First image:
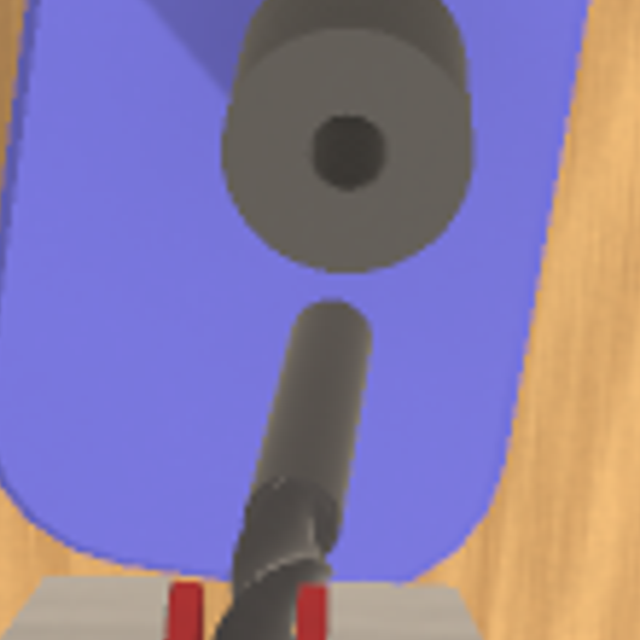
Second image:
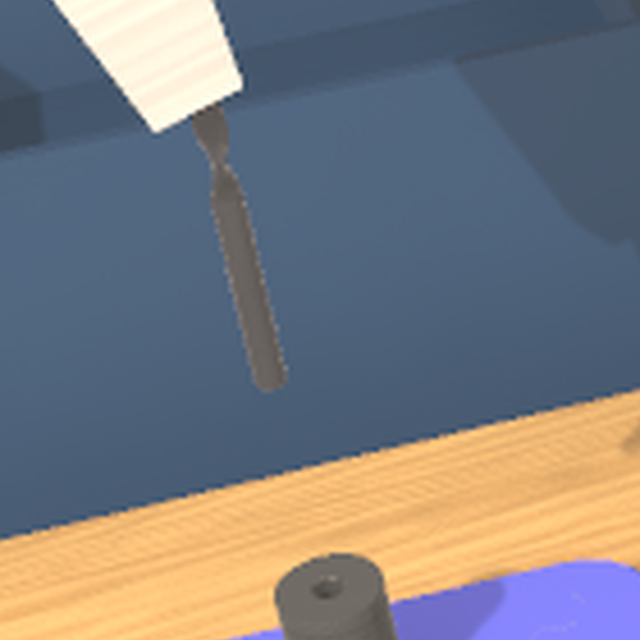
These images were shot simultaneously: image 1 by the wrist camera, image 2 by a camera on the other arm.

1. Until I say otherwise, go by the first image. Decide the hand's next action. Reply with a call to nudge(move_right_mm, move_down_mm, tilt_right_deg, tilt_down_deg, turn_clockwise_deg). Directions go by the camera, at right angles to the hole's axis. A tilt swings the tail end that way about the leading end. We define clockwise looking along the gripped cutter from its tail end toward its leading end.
nudge(0.2, -0.5, 2, 1, 0)
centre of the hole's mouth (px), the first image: (347, 152)
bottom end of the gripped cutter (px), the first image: (331, 336)
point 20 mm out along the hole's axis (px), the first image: (340, 259)
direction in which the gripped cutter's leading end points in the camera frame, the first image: [0.05, -0.26, 0.96]
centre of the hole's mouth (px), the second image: (328, 587)
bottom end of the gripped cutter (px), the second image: (271, 383)
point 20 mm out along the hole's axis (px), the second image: (295, 456)
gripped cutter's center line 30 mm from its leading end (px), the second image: (215, 148)
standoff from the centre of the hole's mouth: 30 mm
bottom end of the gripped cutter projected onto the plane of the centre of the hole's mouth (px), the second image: (324, 588)
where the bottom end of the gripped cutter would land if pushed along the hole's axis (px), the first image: (344, 161)
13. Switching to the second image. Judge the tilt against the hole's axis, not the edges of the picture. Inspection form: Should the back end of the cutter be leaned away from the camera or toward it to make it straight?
The back end should be leaned 2.4° toward the camera.
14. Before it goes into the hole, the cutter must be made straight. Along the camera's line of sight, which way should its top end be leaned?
Toward the camera
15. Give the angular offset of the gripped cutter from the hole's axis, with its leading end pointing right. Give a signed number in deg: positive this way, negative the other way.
-0.7
